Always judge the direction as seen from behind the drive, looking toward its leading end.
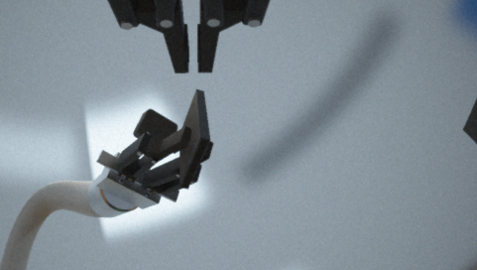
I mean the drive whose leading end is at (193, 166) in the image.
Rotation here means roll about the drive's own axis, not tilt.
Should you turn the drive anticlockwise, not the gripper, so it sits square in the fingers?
yes
